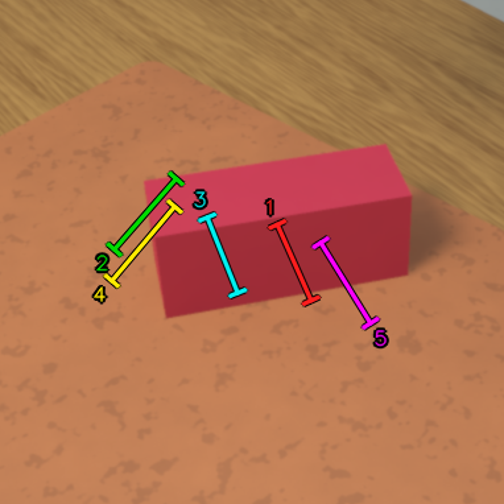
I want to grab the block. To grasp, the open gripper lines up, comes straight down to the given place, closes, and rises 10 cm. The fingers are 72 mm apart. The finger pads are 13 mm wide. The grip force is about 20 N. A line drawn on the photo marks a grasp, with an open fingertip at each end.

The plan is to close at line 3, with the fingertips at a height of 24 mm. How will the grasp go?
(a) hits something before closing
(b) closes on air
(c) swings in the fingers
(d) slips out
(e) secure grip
e
